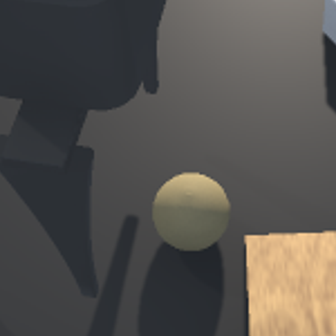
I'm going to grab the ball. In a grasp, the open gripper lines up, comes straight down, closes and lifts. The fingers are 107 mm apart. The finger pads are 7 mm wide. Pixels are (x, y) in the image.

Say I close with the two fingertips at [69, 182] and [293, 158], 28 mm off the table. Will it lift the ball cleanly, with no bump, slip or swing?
No
